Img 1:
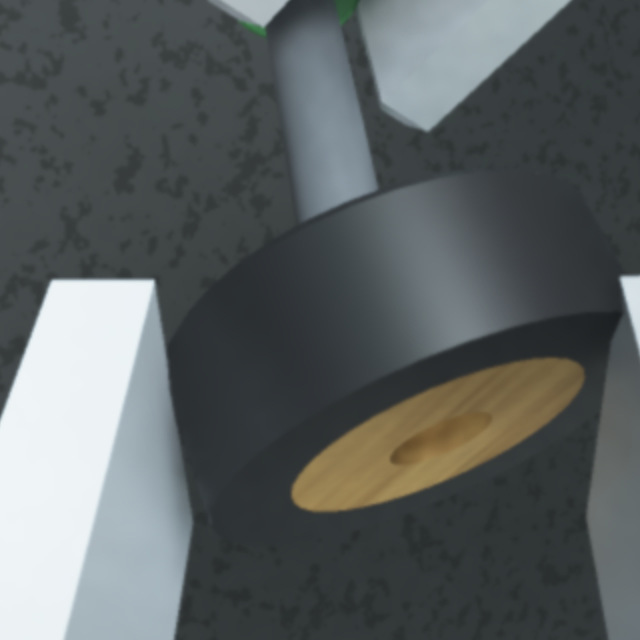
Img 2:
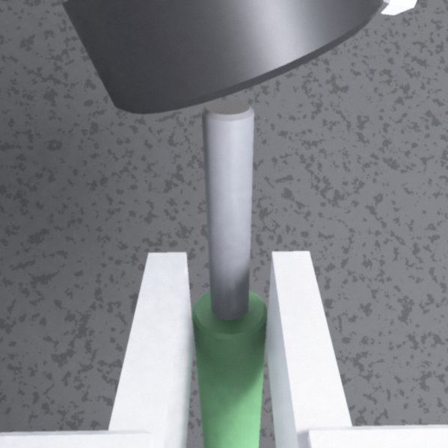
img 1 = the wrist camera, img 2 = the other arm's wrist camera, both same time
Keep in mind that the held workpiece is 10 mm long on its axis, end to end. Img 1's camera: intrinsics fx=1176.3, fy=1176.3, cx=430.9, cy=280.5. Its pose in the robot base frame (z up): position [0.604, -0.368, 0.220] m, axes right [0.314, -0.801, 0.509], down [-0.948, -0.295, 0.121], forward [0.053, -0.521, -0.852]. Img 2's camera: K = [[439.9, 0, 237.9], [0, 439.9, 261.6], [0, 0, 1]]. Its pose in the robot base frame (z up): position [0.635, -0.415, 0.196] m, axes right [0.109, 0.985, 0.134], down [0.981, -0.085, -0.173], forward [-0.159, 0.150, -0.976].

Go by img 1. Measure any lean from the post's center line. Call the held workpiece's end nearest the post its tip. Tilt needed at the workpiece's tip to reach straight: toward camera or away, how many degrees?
Away, 17°
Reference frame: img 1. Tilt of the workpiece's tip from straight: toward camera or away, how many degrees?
Toward, 17°
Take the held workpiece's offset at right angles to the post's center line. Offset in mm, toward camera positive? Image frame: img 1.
3.4 mm
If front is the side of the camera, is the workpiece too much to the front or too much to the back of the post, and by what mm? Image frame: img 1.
Too much to the front, 3.4 mm.
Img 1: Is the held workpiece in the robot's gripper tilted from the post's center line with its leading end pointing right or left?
left
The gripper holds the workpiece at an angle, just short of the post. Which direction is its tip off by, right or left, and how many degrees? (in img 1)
Left, 11 degrees
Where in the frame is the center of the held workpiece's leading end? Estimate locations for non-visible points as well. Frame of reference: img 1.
[379, 298]
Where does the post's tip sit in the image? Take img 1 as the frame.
[348, 262]
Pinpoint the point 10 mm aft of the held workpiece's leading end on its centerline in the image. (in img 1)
[439, 435]
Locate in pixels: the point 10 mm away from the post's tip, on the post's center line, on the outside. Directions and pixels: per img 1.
[369, 373]
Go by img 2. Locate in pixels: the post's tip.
[227, 106]
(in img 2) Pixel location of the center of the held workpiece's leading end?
[242, 53]
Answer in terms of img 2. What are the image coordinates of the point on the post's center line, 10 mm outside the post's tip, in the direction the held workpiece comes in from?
[227, 13]
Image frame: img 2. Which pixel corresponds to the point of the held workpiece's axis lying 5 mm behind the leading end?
[225, 1]
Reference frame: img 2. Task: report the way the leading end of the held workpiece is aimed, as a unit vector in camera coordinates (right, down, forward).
[0.34, 0.76, 0.56]
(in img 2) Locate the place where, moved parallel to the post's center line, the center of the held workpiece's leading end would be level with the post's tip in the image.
[241, 117]
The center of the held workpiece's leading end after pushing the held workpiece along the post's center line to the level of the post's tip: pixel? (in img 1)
[363, 224]
